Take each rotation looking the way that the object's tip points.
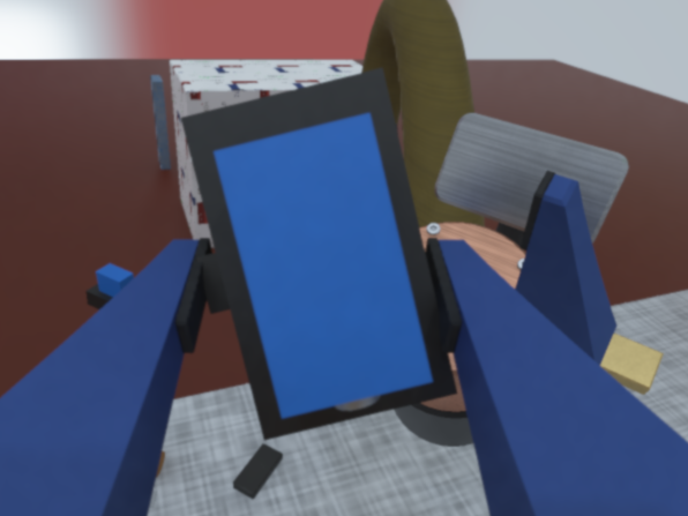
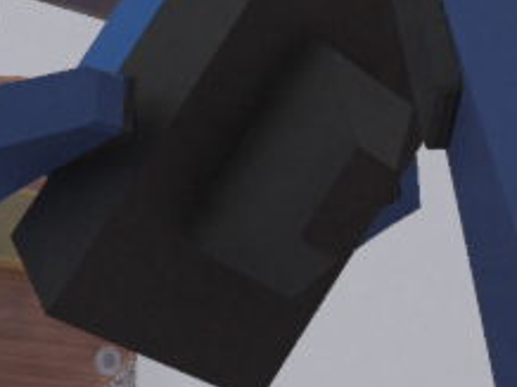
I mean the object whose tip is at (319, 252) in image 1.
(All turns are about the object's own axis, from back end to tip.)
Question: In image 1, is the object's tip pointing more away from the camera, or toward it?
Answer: away
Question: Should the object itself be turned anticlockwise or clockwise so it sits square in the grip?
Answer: clockwise
